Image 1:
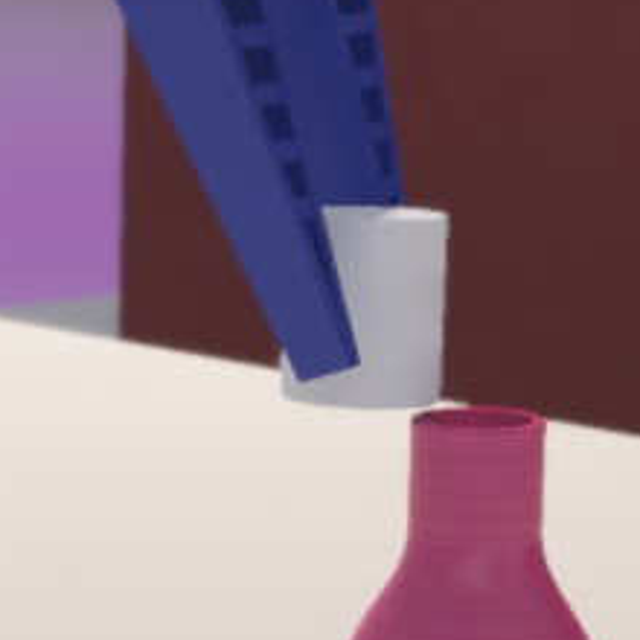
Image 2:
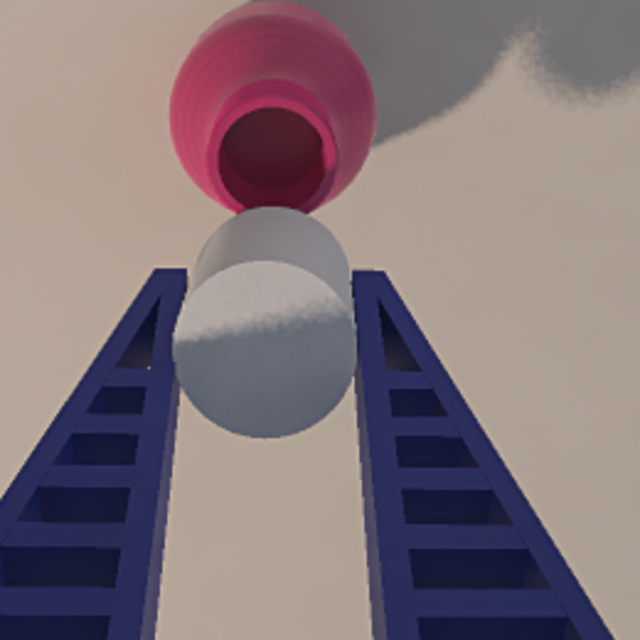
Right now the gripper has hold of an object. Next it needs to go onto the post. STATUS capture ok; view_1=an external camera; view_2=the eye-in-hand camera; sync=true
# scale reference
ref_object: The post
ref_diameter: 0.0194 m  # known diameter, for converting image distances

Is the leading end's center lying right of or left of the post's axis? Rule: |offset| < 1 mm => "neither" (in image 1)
Left

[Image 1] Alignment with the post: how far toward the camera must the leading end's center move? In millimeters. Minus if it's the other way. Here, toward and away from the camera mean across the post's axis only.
5.6

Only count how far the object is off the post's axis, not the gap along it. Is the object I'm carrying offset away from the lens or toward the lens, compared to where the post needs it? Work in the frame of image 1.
It's offset away from the lens.

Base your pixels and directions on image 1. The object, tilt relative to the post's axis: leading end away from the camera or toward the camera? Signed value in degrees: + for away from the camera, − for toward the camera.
-2

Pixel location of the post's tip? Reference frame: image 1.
(478, 418)

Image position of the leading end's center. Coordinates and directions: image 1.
(359, 398)

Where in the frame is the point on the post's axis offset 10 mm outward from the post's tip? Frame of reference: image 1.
(480, 348)

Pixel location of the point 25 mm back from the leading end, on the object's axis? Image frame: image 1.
(366, 225)

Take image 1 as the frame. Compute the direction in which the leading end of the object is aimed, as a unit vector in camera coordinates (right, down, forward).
[-0.04, 1.00, 0.06]

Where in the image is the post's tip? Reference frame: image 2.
(272, 160)

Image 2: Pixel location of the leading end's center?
(272, 282)

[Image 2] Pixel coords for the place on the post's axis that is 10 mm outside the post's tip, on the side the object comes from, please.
(272, 176)

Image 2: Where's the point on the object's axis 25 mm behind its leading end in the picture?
(265, 345)

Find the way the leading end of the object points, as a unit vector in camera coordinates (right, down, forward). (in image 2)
[0.01, -0.12, 0.99]

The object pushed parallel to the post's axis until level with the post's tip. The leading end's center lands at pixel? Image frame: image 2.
(272, 279)

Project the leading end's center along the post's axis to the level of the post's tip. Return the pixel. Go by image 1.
(359, 408)
